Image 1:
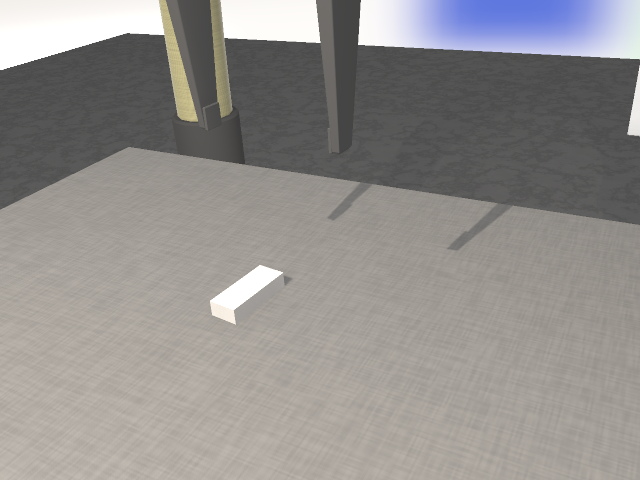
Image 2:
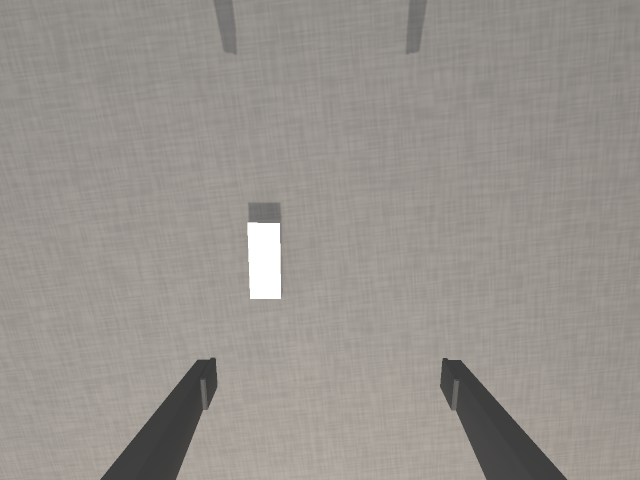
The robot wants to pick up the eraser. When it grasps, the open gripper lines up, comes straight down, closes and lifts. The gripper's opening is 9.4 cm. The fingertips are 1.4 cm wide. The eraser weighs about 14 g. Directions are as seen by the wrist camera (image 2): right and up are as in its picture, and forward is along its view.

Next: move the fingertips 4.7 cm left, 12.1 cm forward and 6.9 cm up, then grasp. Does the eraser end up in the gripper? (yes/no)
yes

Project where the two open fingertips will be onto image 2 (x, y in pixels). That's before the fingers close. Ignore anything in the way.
(196, 221) and (324, 222)
